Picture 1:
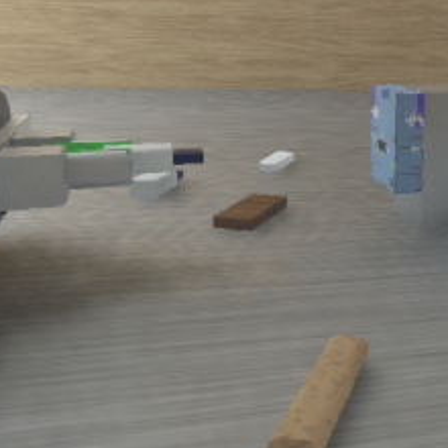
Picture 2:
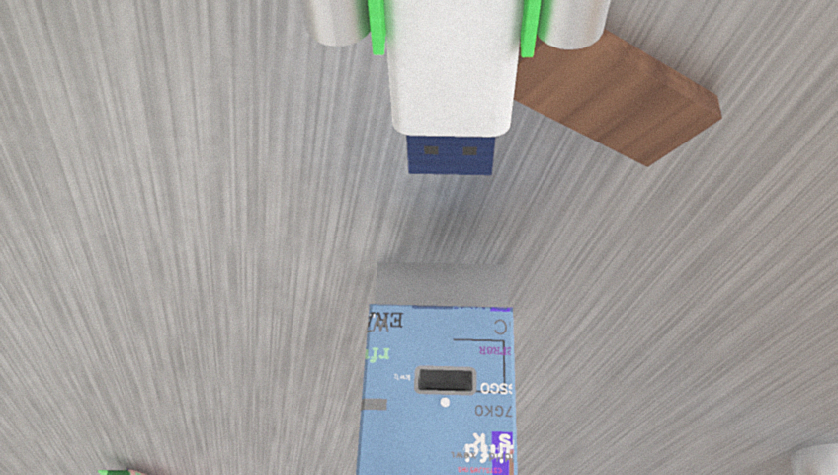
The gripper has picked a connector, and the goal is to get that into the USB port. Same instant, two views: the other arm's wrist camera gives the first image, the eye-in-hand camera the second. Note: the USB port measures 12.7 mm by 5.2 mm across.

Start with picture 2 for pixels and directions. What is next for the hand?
It's lined up and straight, so guide it straight in.
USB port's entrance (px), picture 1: [381, 145]
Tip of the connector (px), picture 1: [202, 155]
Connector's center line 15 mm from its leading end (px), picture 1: [164, 157]
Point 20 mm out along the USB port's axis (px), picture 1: [342, 147]
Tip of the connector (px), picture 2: [450, 163]
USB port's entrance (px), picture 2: [445, 380]
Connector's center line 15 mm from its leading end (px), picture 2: [451, 91]
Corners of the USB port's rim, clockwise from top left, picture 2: [418, 369], [472, 370], [472, 391], [417, 390]
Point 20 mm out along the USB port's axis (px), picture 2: [446, 344]
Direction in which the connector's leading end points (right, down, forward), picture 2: [0.02, 0.53, 0.85]
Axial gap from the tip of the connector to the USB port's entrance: 82 mm
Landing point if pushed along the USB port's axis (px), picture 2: [445, 379]
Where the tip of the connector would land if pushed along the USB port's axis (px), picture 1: [381, 146]
